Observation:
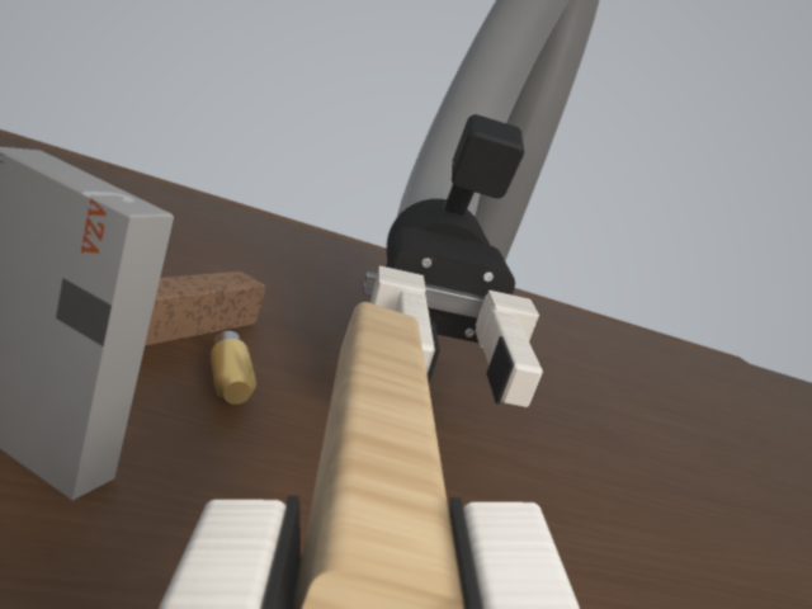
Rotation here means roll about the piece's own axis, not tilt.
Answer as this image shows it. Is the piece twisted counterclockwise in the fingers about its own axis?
no
